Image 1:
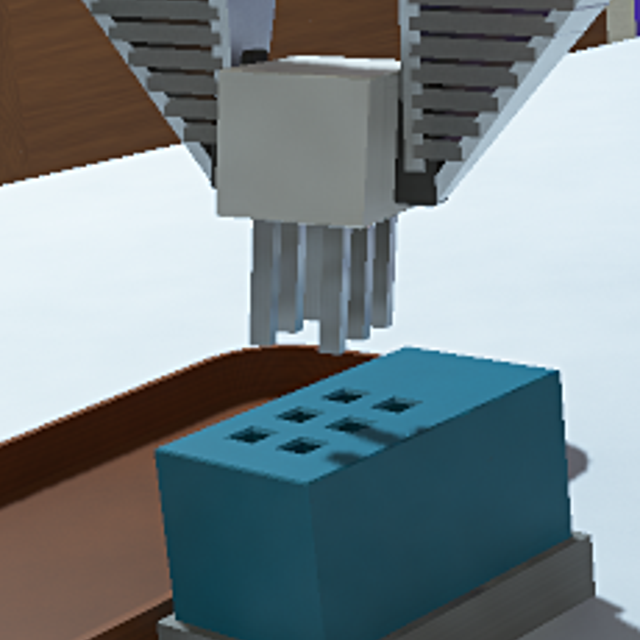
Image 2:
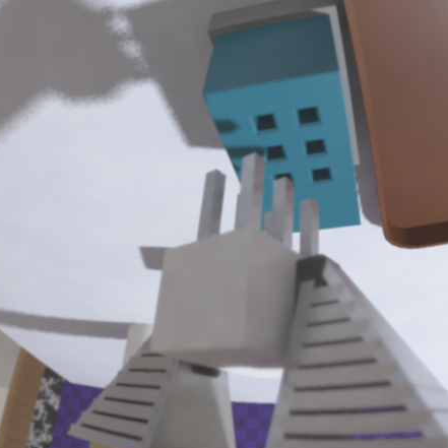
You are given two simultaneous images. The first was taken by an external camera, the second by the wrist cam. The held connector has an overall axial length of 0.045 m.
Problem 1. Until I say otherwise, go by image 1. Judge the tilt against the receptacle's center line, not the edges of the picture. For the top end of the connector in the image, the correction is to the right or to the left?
left

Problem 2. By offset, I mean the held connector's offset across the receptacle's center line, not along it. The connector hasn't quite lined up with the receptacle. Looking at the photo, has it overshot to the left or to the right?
It has overshot to the right.

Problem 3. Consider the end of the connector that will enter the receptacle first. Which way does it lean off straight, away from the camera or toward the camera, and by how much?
Toward the camera, 4.1°

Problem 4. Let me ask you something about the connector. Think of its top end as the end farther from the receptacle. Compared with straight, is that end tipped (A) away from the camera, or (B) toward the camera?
A

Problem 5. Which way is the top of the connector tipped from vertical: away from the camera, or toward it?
away

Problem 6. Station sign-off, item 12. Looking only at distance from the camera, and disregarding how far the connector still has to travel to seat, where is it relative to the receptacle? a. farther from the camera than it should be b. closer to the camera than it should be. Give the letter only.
b

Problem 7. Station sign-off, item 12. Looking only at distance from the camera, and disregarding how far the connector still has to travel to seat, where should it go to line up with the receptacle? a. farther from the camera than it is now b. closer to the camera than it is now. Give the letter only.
a

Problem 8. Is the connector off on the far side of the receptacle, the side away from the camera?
No
